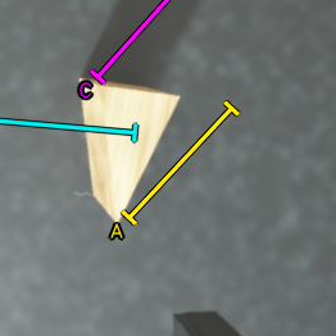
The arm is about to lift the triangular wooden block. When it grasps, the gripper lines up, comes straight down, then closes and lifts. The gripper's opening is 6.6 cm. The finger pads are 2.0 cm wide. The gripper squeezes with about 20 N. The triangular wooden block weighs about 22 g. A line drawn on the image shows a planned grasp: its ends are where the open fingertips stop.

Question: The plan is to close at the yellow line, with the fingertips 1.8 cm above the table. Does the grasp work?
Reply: No
